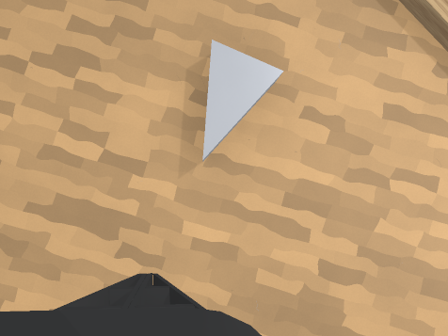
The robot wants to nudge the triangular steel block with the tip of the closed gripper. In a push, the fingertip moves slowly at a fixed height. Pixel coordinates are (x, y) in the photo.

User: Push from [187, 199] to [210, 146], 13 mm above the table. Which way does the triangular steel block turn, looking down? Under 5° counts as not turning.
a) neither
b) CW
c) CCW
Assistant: a
